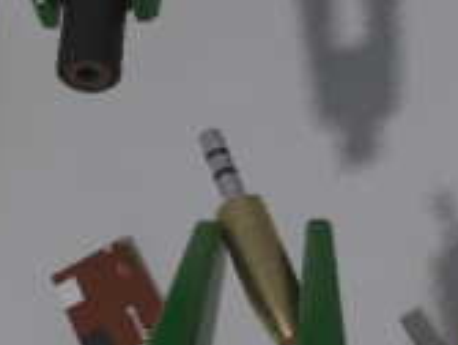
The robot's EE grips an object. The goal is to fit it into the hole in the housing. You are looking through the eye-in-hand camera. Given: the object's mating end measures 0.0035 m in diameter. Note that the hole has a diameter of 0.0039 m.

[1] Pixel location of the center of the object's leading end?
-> [208, 132]
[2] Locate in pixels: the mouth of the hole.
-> [88, 74]
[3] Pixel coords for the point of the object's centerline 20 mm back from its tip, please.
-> [253, 244]
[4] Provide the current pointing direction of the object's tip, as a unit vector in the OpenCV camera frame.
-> [-0.39, -0.67, 0.63]
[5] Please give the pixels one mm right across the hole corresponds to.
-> 6.3
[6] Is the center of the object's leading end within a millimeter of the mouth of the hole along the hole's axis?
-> No
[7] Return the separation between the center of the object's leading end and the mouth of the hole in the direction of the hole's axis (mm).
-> 12
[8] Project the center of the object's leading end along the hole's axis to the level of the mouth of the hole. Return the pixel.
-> [208, 68]
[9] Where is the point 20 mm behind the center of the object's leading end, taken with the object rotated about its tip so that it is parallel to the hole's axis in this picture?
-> [209, 253]
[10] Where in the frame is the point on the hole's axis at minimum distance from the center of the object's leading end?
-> [82, 139]
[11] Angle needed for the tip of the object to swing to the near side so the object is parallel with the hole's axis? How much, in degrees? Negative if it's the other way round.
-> 4
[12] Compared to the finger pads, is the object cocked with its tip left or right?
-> Left
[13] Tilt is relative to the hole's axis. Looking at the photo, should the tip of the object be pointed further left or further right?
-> It should be pointed further right.
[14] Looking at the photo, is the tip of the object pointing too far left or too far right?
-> It's pointing too far left.
